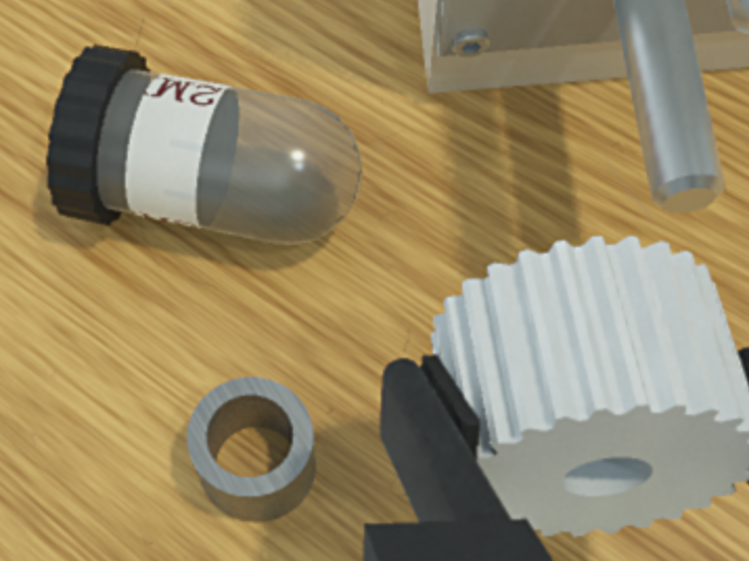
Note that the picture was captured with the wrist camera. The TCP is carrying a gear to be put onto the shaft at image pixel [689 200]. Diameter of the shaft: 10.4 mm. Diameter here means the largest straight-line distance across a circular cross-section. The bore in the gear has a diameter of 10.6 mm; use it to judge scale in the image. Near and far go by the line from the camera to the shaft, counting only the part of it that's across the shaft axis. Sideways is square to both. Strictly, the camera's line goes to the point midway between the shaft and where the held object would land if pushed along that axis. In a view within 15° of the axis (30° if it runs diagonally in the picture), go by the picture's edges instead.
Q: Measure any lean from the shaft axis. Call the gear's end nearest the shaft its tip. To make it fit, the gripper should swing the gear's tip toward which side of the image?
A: Right

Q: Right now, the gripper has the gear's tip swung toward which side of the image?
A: Left

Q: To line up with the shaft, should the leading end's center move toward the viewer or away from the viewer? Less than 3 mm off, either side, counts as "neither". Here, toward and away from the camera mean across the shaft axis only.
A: Away

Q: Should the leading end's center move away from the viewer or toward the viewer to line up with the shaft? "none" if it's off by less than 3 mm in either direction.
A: Away

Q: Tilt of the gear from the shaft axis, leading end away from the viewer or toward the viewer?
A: Away

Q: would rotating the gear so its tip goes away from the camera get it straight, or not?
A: no

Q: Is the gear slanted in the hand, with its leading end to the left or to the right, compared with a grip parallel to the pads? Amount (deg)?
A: Right, 2°

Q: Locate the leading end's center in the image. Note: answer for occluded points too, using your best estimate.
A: (568, 318)

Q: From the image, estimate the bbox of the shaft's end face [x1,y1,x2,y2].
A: [663, 188, 716, 213]

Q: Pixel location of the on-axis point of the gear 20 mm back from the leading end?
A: (601, 453)

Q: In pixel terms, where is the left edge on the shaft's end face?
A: (663, 205)

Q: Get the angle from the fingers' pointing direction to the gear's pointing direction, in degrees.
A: 36°

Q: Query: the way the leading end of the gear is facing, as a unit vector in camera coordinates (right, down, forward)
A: [0.00, -0.83, 0.55]

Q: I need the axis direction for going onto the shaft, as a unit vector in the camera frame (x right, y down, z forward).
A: [0.01, -0.91, 0.42]

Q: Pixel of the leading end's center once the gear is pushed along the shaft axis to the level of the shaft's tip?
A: (544, 156)
